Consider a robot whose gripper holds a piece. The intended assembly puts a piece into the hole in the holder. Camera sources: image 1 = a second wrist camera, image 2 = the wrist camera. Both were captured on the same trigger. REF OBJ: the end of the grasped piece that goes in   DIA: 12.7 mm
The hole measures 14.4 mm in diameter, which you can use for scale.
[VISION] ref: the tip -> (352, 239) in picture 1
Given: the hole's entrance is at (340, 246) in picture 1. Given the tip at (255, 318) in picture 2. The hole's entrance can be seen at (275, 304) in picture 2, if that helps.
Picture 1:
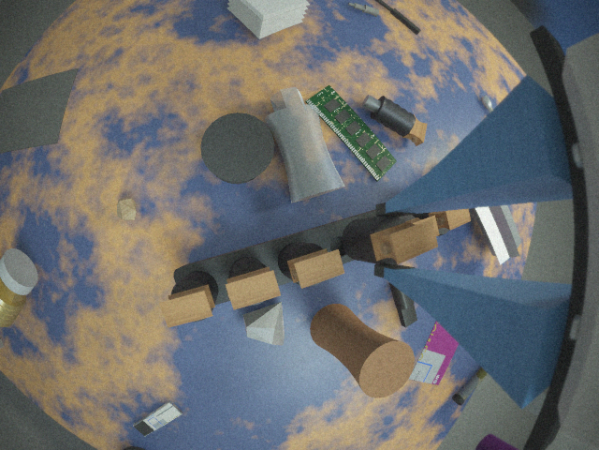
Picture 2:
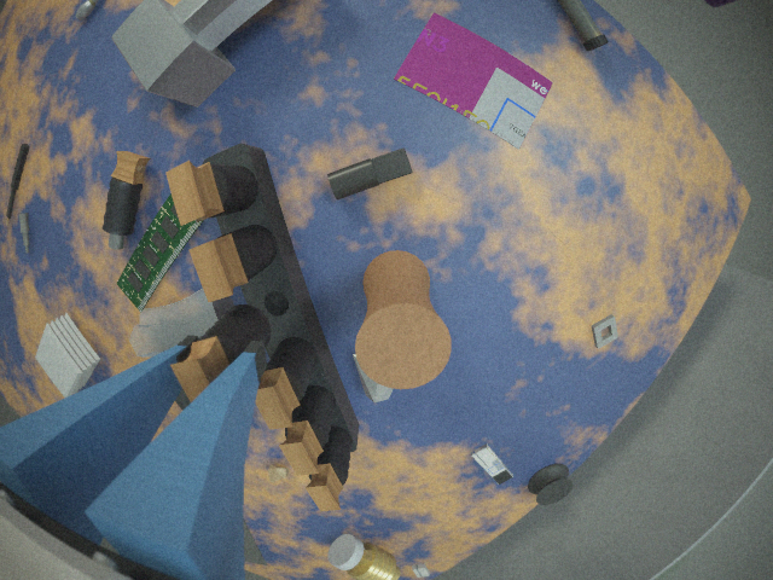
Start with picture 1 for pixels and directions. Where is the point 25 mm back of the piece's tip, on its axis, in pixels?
(370, 239)
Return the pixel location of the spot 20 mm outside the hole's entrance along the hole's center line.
(352, 247)
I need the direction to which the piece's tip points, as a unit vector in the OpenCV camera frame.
[-0.23, 0.04, 0.97]
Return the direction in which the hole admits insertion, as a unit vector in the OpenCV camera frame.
[-0.24, 0.06, 0.97]
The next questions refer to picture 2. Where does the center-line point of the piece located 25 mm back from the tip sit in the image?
(237, 339)
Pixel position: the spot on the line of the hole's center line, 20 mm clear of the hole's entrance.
(264, 317)
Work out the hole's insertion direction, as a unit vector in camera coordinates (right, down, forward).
[0.00, -0.30, 0.95]
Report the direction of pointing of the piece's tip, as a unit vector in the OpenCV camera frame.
[-0.02, -0.31, 0.95]
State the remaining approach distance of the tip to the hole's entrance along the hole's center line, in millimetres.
21.1 mm
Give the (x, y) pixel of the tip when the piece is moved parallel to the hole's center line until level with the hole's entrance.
(268, 304)
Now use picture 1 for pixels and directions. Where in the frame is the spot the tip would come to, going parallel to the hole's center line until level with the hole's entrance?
(339, 239)
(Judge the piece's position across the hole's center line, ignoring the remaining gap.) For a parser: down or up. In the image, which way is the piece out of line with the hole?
up
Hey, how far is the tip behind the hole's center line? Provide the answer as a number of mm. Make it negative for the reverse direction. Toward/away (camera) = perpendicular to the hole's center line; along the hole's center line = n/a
-0.4
